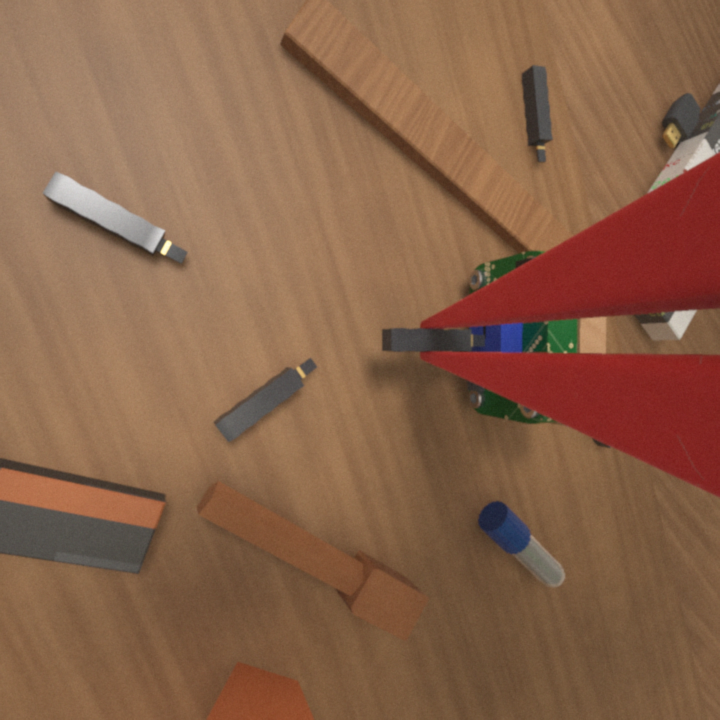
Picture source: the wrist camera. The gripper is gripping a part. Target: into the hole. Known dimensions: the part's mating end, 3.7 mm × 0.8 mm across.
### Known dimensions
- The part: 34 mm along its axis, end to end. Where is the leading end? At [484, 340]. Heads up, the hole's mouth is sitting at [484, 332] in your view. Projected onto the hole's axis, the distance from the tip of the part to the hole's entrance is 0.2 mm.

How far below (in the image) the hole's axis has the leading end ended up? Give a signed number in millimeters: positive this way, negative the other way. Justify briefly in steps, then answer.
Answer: Leading end at [484, 340], hole at [484, 332]
Gap along the axis ≈ 0.2 mm
Pushed straight in, it lands at [484, 340]
Its miss has a component of 8.5 px toward the bottom of the picture
Scale that way ≈ 3.2 px/mm
Offset = 8.5 / 3.2 = 2.7 mm
Answer: +2.7
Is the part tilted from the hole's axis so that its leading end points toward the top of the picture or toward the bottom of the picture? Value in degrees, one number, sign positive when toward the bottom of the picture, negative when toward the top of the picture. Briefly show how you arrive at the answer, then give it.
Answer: Leading end at [484, 340]
30 mm back along its center line: [399, 339]
If it were straight, that would be at [399, 340]
The difference has a component of 0.0 px toward the top of the picture
At about 3.49 px/mm, that's 0.0 / 3.49 = 0.0 mm
Its back end leans asin(0.0 / 30) = 0° that way
Answer: 0
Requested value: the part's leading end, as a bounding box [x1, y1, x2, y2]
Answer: [483, 334, 484, 346]
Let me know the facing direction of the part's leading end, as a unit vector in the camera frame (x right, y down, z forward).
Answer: [0.92, -0.01, 0.40]
